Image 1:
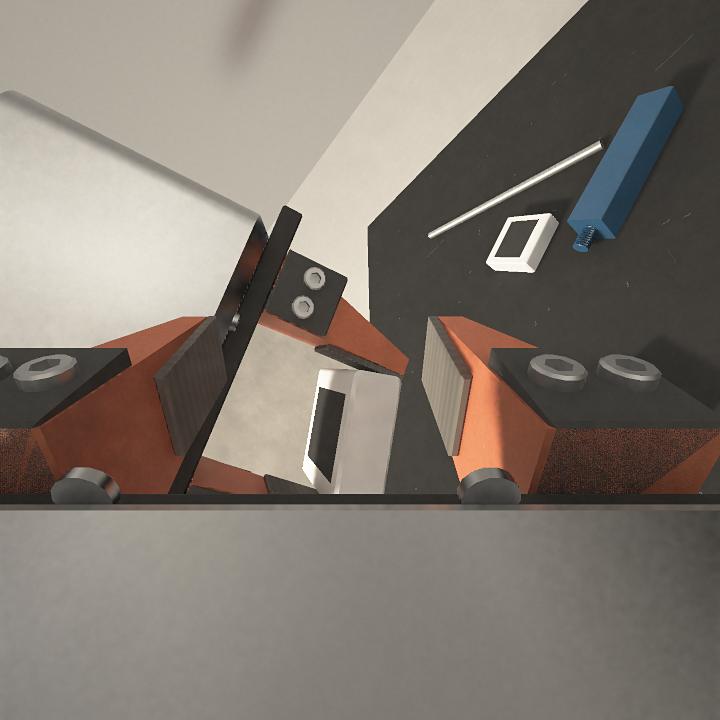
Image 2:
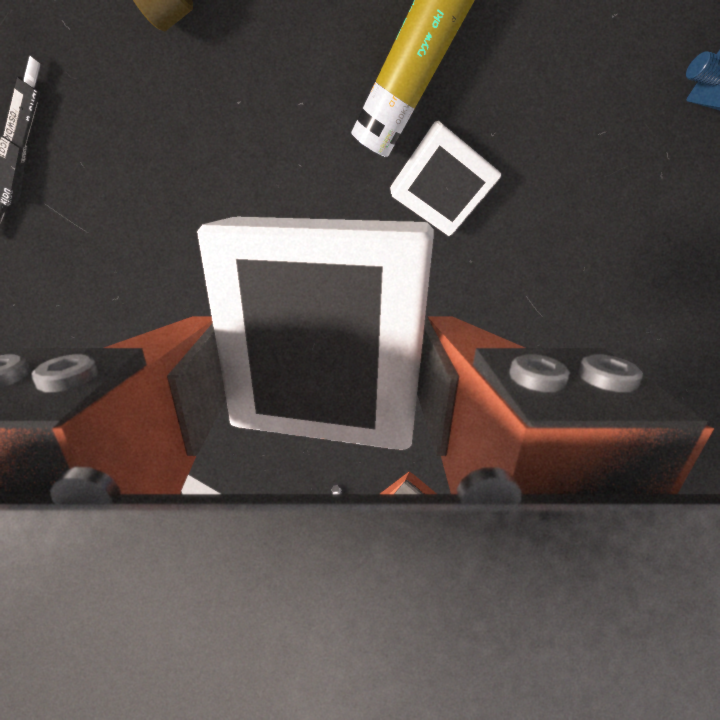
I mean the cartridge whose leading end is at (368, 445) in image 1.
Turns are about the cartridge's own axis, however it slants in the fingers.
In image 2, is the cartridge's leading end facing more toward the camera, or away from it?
away
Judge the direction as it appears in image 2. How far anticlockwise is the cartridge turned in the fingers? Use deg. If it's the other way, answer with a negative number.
-12
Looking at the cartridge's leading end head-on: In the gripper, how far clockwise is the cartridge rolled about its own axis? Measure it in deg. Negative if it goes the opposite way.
-12
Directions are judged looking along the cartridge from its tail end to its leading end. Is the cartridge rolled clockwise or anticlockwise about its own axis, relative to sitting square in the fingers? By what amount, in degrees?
clockwise, 12 degrees
